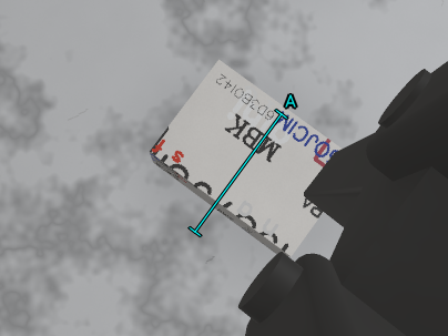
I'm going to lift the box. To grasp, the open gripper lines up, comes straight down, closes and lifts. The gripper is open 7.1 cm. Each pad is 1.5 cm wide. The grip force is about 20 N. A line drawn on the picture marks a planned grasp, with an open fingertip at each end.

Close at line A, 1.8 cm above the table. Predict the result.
It's held firmly, and lifts cleanly.
